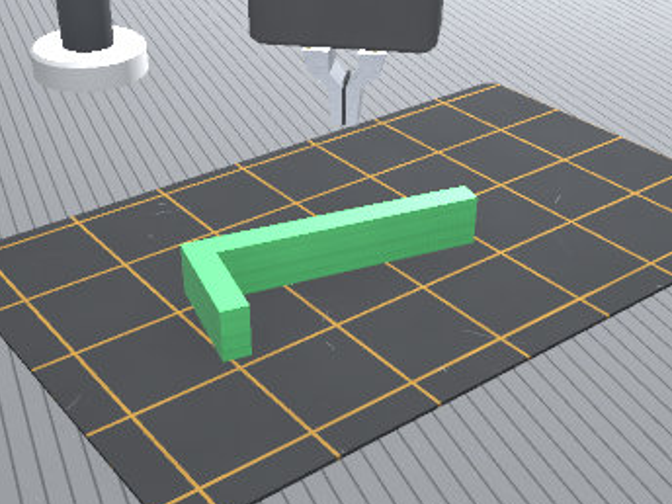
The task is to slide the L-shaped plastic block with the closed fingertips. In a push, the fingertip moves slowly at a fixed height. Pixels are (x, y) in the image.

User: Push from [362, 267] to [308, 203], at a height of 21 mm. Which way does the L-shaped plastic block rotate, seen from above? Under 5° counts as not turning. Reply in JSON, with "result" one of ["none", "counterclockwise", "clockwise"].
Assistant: {"result": "counterclockwise"}
